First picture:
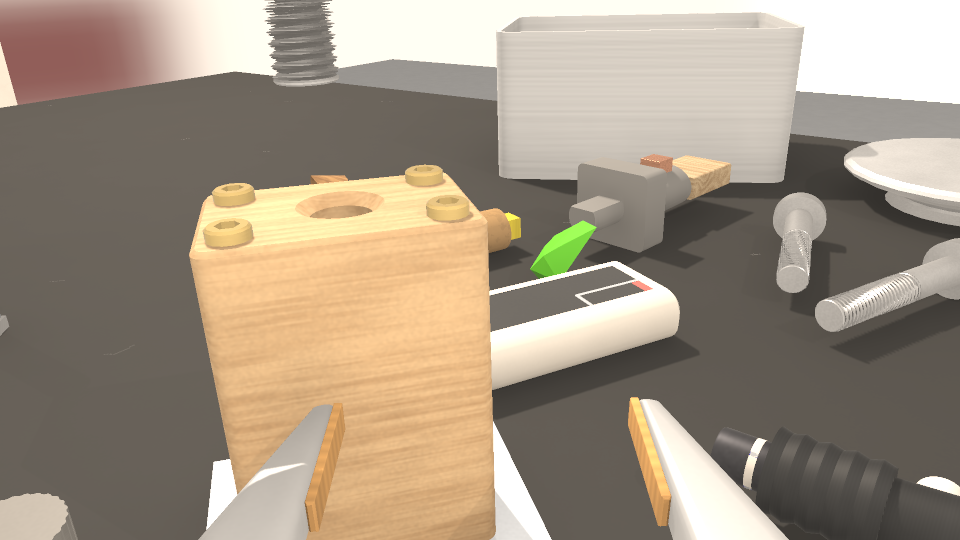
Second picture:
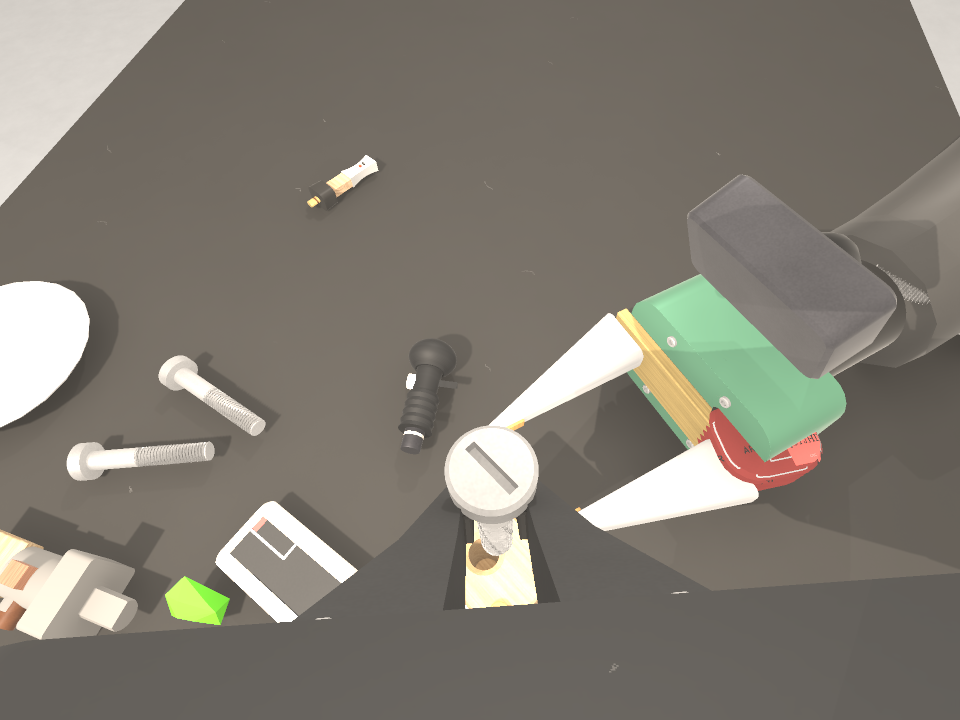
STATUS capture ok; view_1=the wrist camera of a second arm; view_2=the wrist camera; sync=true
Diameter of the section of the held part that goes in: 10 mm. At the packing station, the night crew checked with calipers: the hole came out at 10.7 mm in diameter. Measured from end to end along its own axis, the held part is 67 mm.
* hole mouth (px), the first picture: [340, 204]
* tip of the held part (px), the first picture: [306, 81]
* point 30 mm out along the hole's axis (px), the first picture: [319, 13]
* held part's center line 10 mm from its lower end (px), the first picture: [298, 10]
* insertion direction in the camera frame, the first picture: [0.03, 0.92, 0.39]
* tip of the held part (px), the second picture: [496, 539]
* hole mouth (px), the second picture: [483, 552]
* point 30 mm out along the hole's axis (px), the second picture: [479, 533]
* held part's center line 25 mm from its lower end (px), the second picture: [495, 519]
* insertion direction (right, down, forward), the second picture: [0.04, 0.51, 0.86]
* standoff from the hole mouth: 21 mm
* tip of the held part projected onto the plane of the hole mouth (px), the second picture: [497, 552]
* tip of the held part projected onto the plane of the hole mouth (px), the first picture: [322, 212]

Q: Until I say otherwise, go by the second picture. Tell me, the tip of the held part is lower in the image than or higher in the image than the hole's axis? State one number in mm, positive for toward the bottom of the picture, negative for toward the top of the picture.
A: 0

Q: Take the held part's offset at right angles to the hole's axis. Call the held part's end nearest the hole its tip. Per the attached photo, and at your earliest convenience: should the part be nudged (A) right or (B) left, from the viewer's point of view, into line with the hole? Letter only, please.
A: B

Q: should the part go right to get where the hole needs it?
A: no

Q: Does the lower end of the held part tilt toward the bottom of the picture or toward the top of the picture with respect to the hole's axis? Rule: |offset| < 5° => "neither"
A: neither
